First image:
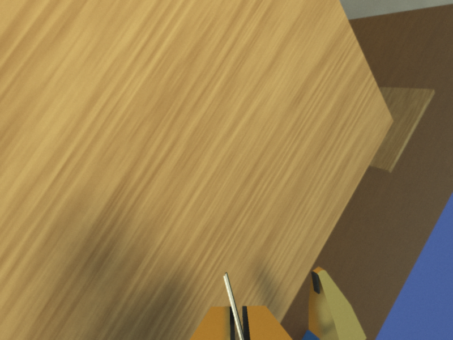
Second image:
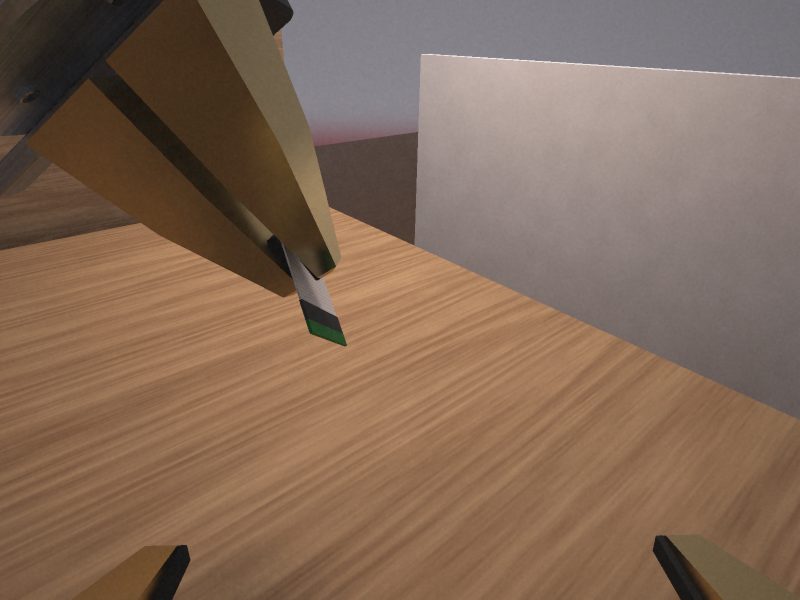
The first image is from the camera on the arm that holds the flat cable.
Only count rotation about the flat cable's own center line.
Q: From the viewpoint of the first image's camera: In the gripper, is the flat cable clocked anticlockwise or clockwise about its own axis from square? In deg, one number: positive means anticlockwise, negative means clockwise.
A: 14.8

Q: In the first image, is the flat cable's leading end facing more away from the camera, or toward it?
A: away

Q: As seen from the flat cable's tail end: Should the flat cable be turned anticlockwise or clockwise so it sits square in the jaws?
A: clockwise
